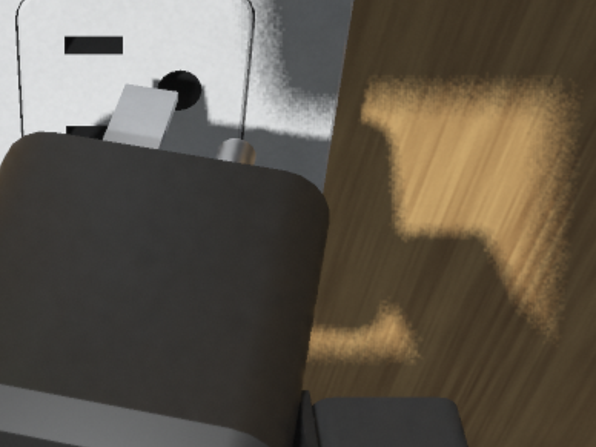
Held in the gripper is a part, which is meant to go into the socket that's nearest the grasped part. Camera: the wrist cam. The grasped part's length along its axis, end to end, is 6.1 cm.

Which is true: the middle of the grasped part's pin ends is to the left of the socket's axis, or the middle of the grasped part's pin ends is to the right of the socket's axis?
Right

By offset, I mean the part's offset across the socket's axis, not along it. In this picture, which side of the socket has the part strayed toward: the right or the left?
It has strayed toward the right.

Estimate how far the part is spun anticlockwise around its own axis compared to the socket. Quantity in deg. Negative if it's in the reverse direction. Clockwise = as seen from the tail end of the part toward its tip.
-3

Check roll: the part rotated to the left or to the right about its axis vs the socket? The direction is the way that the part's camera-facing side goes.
Right

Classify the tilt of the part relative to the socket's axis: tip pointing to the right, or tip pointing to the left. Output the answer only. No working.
Right

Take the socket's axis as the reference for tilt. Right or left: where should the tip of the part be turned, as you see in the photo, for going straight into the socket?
left
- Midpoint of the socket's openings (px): (133, 90)
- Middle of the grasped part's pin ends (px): (189, 145)
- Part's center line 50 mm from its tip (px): (98, 429)
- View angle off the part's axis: 33°
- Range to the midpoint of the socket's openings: 16.6 cm
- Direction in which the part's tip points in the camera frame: [0.22, -0.71, 0.67]

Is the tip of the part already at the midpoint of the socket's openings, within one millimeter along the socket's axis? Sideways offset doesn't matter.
No
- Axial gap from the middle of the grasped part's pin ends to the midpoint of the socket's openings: 13.0 mm
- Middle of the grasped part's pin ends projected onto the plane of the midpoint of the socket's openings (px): (183, 88)
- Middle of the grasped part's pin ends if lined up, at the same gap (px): (135, 147)
